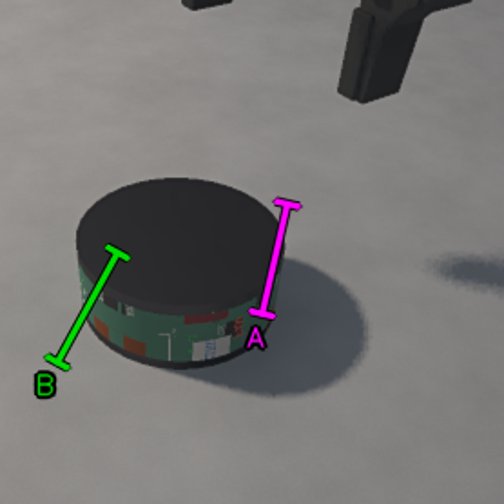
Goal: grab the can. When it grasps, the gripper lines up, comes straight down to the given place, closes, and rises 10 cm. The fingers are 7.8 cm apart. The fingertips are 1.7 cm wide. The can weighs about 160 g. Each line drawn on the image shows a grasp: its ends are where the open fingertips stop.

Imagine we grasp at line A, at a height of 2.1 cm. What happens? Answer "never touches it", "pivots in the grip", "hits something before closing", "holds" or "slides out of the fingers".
hits something before closing
